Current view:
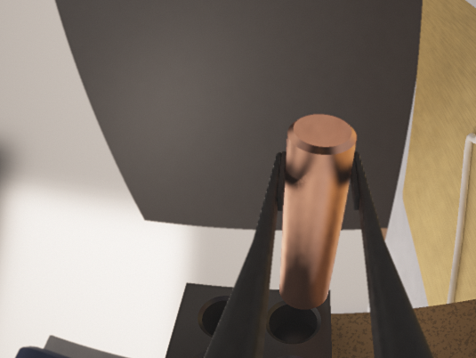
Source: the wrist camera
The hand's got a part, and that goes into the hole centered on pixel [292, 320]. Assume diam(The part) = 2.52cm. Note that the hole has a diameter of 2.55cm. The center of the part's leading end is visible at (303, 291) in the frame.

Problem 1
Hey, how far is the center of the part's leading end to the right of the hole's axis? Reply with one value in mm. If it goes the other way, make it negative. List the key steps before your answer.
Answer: Tip at (303, 291), hole at (292, 320)
Gap along the axis ≈ 12.8 mm
Pushed straight in, it lands at (304, 303)
Its miss has a component of 12.5 px right
Scale that way ≈ 1.89 px/mm
Offset = 12.5 / 1.89 = 6.6 mm
Answer: 6.6
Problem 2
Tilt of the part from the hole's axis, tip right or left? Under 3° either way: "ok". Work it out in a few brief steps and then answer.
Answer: Tip at (303, 291)
50 mm back along its center line: (311, 232)
If it were straight, that would be at (300, 231)
The difference has a component of 10.3 px right
At about 2.28 px/mm, that's 10.3 / 2.28 = 4.5 mm
Its tail end leans asin(4.5 / 50) = 5° that way, so its tip points left
Answer: left
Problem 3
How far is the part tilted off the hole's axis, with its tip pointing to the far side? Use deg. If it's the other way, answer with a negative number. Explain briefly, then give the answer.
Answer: If it were straight, the part would be seen about 33° from end-on
It's seen about 33° from end-on
Its tail end leans 33 - 33 = 0°
Answer: 0
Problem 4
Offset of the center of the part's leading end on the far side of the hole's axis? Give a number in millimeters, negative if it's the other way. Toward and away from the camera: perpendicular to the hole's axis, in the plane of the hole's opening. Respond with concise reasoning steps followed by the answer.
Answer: Tip at (303, 291), hole at (292, 320)
Gap along the axis ≈ 12.8 mm
Pushed straight in, it lands at (304, 303)
Its miss has a component of 16.2 px to the far side
Scale that way ≈ 1.5 px/mm
Offset = 16.2 / 1.5 = 10.8 mm
Answer: 10.8
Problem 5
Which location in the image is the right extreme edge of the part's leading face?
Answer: (323, 291)
